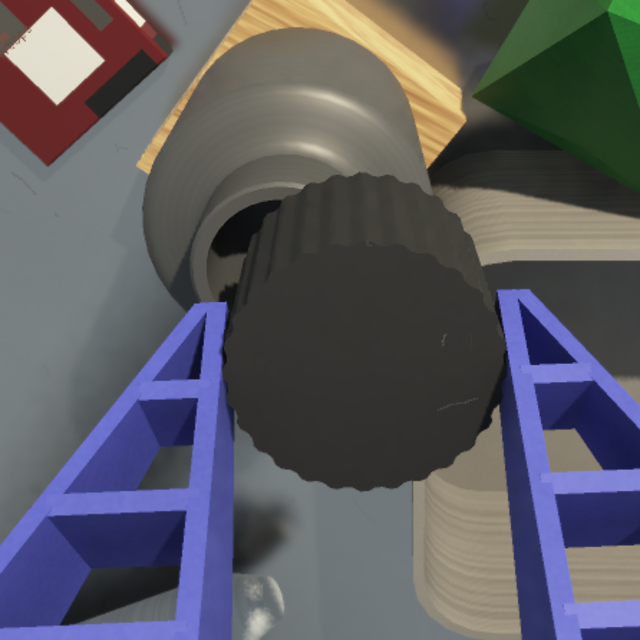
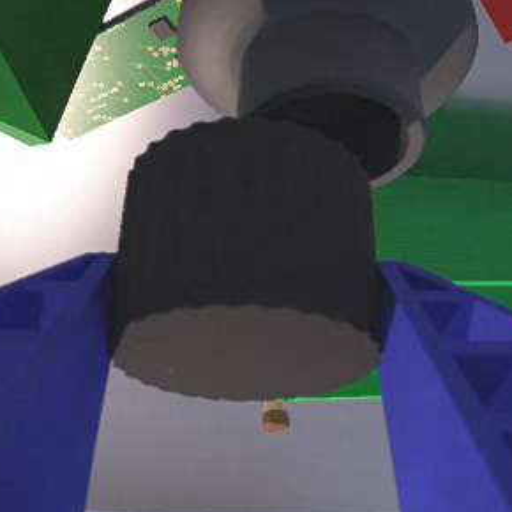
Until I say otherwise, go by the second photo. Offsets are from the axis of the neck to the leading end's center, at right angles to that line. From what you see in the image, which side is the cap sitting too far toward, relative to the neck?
The left

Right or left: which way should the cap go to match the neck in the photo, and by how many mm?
Right, 11.9 mm

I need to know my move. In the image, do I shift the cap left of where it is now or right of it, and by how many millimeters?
Right of it, 11.9 mm
